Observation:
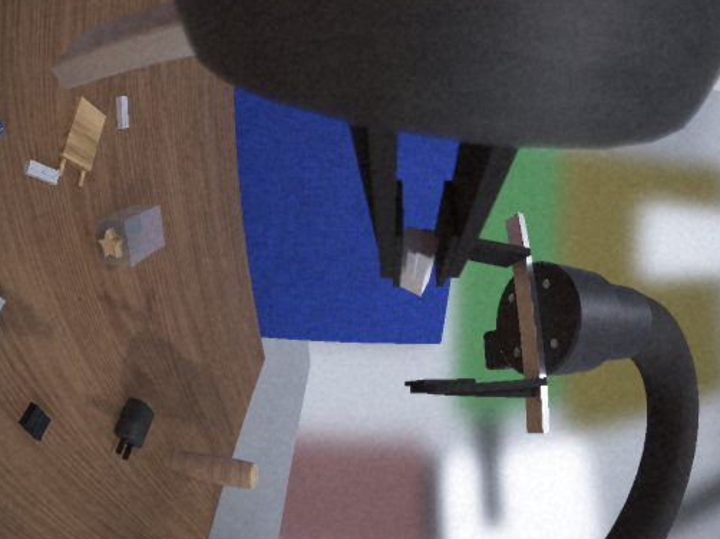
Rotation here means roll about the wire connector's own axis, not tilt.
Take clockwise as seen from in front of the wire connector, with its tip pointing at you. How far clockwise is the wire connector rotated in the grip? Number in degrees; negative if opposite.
-29
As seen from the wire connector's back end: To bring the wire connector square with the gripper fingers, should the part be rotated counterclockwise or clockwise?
counterclockwise
